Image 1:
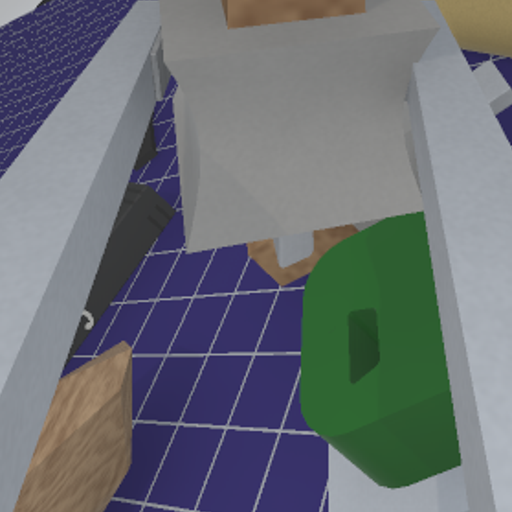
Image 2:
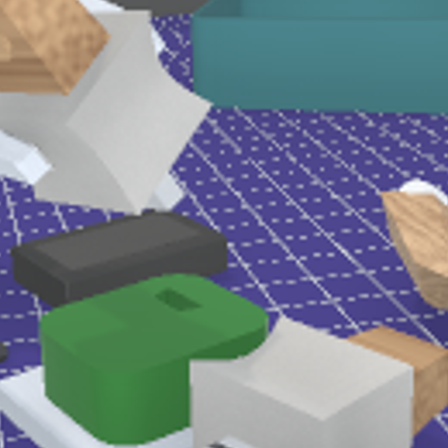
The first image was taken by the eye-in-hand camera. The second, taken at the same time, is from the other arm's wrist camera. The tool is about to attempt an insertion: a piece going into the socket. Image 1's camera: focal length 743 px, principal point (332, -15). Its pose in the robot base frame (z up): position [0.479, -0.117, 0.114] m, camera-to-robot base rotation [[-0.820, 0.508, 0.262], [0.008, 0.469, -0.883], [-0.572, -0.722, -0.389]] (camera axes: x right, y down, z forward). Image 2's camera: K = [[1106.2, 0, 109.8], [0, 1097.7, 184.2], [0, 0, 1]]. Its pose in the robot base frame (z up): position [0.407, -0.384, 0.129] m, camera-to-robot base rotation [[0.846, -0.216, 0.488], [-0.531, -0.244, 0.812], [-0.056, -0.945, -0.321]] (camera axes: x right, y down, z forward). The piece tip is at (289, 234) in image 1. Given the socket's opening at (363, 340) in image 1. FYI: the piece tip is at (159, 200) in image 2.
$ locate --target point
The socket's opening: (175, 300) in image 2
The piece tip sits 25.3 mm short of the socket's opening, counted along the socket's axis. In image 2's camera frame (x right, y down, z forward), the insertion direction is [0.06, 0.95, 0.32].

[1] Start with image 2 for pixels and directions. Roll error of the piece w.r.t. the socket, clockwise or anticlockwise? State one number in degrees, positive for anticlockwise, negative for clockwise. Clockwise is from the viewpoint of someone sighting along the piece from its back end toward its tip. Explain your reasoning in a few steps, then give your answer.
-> Across its tip, its midline runs from (153, 209) to (164, 191)
Matched to the socket, that would run from (151, 208) to (166, 191)
So it's rolled about 14° anticlockwise
=> 14

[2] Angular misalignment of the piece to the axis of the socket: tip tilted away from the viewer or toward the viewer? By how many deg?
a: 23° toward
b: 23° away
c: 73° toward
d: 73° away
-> b

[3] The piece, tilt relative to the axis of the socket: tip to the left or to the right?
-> Right

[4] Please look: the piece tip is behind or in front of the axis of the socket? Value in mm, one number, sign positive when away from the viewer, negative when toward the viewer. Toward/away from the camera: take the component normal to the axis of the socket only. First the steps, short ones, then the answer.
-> Image 2: tip at (159, 200), socket at (175, 300)
Image 1: tip at (289, 234), socket at (363, 340)
Let g be the gap along the axis, d the offset away from image 2's camera, and s the offset to the right in image 2
s ≈ -2.7 mm
In image 2 it looks 21.7 mm out along the axis: 0.91 g + 0.42 d = 21.7
In image 1 it looks -3.6 mm across the axis (down is positive): 0.94 d + 0.35 s = -3.6
Solving: g = 25.1 mm, d = -2.8 mm
=> -2.8

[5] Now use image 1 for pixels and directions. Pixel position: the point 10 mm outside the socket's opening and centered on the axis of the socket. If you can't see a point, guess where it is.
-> (327, 306)

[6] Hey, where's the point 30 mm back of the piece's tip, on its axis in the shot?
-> (283, 60)

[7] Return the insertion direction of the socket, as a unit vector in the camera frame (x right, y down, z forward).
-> [0.57, 0.72, 0.39]

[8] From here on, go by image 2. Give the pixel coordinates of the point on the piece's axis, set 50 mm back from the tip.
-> (30, 34)

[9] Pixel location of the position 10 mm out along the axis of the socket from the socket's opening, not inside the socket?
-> (174, 259)

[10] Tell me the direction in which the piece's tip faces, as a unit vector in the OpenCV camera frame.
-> [0.52, 0.64, 0.56]

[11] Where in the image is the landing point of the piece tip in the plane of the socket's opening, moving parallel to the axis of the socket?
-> (163, 306)

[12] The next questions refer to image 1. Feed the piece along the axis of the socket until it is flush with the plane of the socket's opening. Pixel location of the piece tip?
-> (382, 327)

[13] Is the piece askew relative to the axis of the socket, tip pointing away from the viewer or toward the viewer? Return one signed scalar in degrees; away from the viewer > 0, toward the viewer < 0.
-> 20

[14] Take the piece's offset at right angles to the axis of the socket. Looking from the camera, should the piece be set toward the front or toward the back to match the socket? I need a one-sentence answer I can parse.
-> It should be set toward the back.

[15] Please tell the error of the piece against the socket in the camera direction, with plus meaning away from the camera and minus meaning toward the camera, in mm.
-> -1.5 mm
